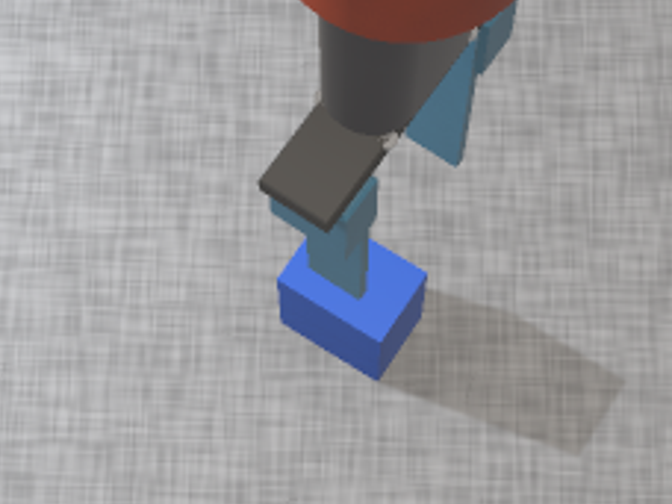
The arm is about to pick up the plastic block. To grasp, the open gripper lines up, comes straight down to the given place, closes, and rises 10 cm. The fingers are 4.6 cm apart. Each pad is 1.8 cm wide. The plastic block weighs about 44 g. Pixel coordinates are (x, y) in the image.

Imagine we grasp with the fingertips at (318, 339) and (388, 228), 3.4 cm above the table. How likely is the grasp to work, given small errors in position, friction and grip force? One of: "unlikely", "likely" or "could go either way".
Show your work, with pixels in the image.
Way in: clear.
The fingers overlap it by 0.8 cm from their tips.
Width at the pads: 2.8 cm
Once gripped, the pads press on it head-on.
Weight: about 44 g
Center of mass: (351, 298), 0.1 cm horizontally from the middle of where it's gripped
The pads can hold that.
Answer: likely
